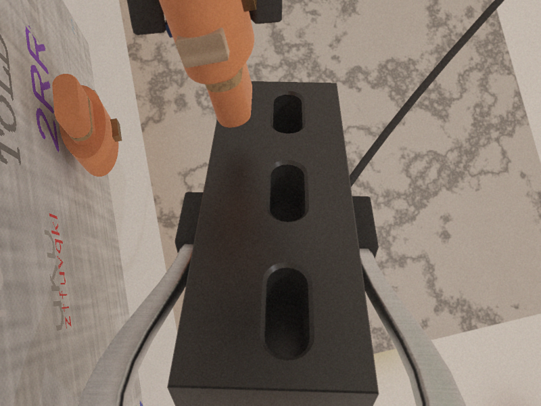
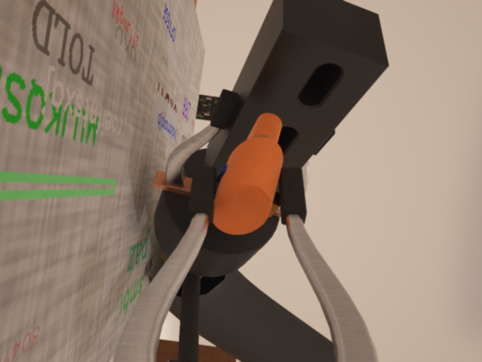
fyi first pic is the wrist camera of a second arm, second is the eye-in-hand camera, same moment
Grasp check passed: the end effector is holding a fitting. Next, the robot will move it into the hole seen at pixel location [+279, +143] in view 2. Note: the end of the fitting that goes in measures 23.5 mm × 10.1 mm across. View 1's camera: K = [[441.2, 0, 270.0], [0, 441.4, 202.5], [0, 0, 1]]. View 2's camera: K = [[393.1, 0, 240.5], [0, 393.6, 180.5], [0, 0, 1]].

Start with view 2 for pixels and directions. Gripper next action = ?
Swing the fitting's back end 10.5° right and 3.7° away from the camera, pivoting on its tip. Move the fitting 0.72 cm right and 2.56 cm away from the camera. Then push it straight in.
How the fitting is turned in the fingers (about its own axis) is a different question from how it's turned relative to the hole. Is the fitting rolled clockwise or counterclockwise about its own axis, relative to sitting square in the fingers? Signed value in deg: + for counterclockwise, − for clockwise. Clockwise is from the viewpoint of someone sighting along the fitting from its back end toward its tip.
-18.7
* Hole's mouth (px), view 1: (287, 189)
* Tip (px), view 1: (236, 104)
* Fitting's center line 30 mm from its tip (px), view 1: (207, 7)
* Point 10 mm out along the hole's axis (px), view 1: (288, 163)
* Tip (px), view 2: (264, 131)
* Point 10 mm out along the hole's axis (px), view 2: (279, 160)
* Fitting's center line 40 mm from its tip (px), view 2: (239, 211)
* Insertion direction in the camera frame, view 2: [0.07, -0.83, 0.55]
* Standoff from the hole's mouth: 1.48 cm
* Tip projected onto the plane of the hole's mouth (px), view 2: (265, 105)
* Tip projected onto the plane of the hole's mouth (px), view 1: (238, 142)
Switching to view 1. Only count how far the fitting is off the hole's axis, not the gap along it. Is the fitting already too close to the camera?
No
